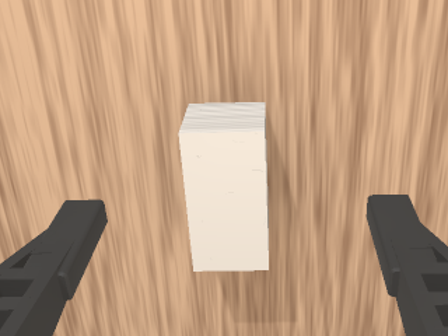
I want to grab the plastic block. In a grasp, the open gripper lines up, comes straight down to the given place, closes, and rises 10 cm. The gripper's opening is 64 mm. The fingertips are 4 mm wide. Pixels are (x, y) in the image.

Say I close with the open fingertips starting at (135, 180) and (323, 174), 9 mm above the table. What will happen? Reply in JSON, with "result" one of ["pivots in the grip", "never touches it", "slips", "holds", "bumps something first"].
{"result": "holds"}
